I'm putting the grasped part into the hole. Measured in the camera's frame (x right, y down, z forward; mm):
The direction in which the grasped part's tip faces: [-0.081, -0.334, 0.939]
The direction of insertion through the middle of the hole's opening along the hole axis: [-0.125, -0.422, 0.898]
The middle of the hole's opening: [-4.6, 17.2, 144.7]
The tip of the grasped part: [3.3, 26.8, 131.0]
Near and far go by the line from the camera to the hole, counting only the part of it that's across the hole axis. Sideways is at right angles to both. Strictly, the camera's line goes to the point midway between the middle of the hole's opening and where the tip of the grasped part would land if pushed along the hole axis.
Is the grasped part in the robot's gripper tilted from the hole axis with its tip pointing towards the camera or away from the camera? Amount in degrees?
Away, 6 deg

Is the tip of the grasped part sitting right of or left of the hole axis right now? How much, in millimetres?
Right, 5.2 mm

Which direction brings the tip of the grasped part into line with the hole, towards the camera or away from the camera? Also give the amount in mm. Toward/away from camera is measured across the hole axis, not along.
Towards, 3.8 mm

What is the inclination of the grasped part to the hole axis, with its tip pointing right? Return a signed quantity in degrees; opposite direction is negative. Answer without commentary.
2
